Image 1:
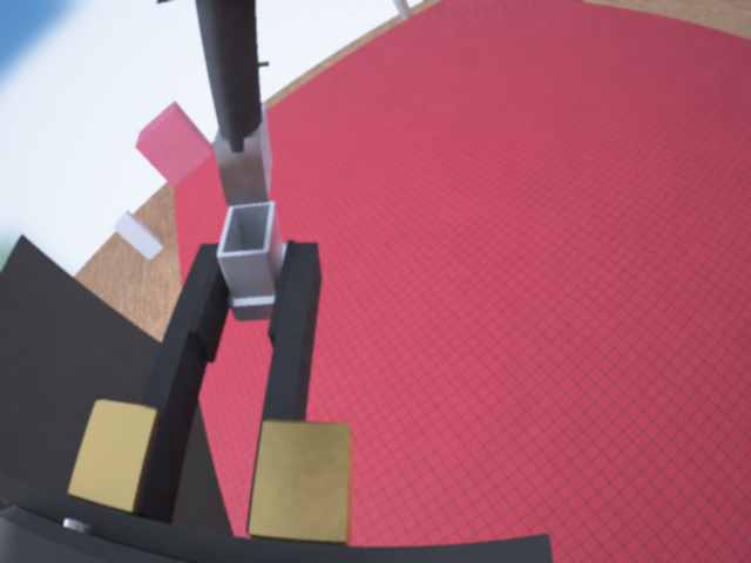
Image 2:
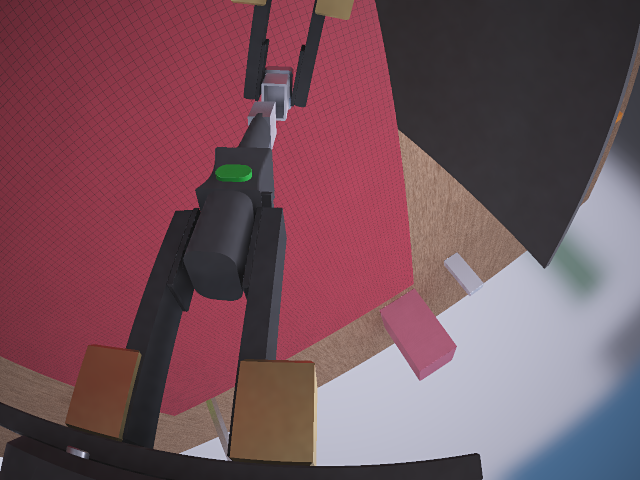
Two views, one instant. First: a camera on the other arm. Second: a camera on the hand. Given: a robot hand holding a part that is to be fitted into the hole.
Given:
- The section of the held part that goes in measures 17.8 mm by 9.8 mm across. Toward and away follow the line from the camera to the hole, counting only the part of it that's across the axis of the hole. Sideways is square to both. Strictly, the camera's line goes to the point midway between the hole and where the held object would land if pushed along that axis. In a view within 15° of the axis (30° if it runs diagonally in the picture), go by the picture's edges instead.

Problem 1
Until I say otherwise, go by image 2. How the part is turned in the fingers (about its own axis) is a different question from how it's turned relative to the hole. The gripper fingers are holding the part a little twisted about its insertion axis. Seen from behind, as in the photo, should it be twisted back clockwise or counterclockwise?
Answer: Counterclockwise
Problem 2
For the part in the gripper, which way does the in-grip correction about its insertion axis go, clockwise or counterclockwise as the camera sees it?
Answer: counterclockwise
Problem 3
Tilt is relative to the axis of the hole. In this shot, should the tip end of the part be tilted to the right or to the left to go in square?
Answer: It should be tilted to the left.
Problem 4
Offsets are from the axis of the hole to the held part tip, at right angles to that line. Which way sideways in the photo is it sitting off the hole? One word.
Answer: left
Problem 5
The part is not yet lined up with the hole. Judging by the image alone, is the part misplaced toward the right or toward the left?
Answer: Toward the left
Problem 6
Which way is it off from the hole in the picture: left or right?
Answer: Left
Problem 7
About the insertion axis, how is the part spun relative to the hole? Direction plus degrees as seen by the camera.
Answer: CCW 3°
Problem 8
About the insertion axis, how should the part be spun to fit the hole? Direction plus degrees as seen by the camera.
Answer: CW 3°
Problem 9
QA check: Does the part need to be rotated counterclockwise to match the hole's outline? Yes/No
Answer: No
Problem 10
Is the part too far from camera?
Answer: Yes
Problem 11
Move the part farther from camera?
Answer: No
